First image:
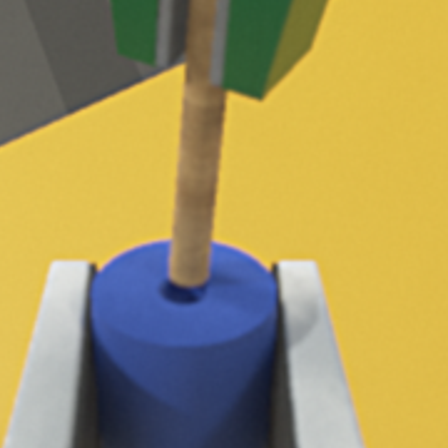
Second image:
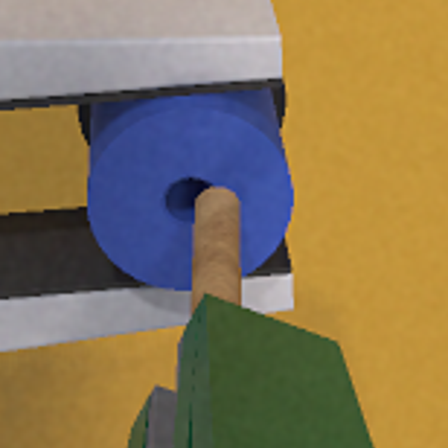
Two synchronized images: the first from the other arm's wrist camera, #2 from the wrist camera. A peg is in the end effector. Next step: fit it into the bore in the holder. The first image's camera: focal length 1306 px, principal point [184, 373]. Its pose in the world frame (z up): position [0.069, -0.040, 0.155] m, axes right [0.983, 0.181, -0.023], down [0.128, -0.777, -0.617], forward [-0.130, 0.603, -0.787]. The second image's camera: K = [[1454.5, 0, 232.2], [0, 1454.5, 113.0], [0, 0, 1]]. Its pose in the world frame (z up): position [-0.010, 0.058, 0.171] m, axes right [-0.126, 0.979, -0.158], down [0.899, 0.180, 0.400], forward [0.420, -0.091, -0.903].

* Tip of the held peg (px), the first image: [188, 273]
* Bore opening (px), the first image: [184, 289]
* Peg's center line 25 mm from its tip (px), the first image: [209, 48]
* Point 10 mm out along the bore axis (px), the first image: [184, 202]
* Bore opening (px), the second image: [190, 202]
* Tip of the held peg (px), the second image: [217, 206]
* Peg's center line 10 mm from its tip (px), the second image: [216, 271]
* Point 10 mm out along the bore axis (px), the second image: [195, 259]
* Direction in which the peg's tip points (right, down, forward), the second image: [0.00, -0.48, 0.88]
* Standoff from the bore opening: 0.3 mm
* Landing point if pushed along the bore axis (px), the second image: [217, 204]
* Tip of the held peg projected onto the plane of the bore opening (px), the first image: [188, 275]
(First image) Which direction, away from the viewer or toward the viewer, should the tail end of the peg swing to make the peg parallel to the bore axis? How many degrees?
Away, 4.1°
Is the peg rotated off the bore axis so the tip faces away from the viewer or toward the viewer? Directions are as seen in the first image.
Away
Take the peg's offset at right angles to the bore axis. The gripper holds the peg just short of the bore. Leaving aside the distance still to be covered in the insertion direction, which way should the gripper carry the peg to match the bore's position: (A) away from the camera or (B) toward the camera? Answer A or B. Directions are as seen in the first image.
B
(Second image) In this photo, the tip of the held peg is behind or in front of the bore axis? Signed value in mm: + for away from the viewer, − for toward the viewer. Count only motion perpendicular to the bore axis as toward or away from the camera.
0.5
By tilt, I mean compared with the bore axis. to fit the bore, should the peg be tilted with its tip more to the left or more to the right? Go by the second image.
left
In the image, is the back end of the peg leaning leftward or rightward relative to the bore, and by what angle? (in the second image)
Leftward, 4.2°
